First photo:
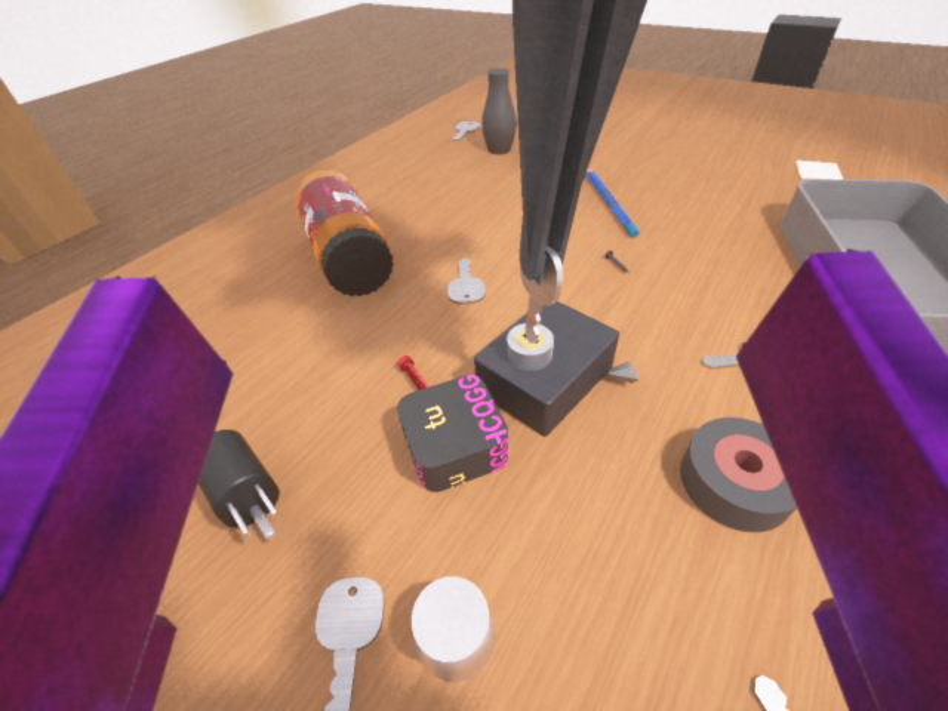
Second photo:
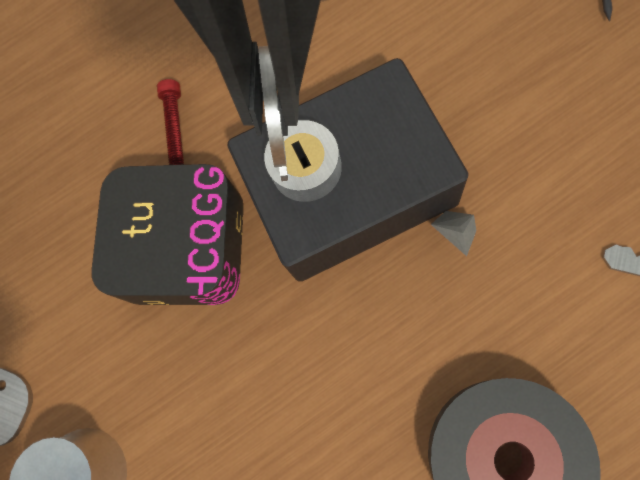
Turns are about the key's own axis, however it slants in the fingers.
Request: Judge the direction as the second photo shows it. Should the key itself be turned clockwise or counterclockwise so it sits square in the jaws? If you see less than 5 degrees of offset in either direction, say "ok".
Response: Clockwise

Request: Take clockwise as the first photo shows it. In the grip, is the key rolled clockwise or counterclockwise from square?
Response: Counterclockwise

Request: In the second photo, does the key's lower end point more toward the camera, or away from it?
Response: Away

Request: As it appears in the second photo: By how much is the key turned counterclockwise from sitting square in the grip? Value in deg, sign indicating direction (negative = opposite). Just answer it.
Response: 8
